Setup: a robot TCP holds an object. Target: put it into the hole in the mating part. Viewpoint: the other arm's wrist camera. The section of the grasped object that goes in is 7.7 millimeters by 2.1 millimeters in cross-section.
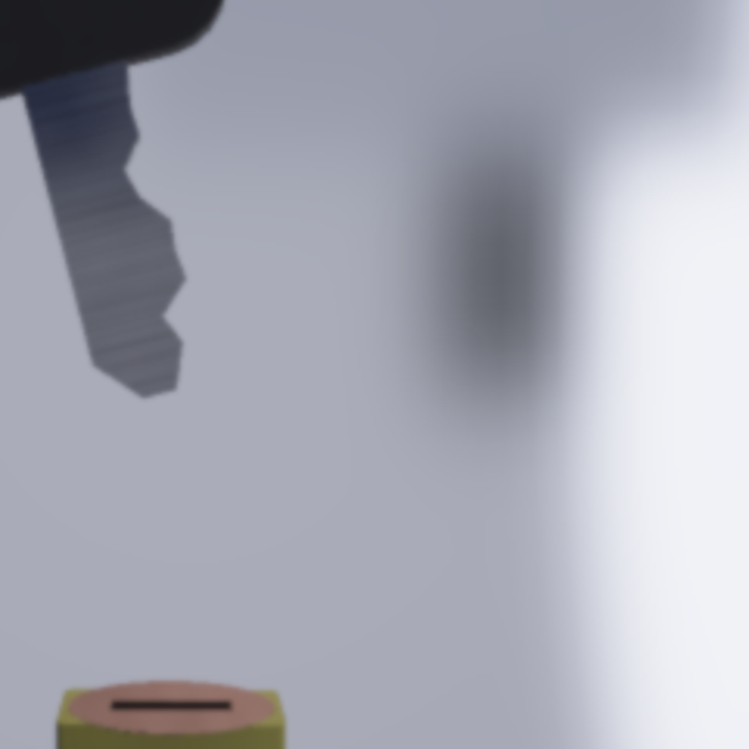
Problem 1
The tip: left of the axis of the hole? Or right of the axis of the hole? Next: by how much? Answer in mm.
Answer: left, 1 mm
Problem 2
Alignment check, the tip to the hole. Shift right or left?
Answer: right
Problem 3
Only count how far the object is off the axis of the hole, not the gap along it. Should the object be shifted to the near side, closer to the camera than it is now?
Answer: Yes
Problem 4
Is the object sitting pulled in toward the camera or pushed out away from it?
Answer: Pushed out away from the camera, 2 mm.
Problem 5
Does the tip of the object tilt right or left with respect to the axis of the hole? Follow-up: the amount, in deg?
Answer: right, 15°
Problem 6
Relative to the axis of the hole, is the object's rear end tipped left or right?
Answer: left
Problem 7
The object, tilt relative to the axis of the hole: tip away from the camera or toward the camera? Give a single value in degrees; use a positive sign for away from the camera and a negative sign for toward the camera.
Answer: -1
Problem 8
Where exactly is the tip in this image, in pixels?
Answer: (160, 393)
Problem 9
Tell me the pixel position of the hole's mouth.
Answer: (171, 706)
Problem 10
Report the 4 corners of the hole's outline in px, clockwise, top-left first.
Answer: (111, 701), (231, 701), (232, 711), (110, 710)
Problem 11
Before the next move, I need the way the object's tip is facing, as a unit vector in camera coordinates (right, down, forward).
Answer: [0.25, 0.97, 0.00]
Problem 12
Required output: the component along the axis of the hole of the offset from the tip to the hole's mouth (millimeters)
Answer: 21 mm
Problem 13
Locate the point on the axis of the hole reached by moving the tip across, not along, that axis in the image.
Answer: (174, 395)
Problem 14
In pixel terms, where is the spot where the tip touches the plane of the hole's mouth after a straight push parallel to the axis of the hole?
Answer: (157, 699)
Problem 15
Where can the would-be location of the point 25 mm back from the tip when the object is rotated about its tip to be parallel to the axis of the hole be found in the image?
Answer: (163, 22)
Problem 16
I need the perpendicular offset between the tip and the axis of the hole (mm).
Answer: 2 mm
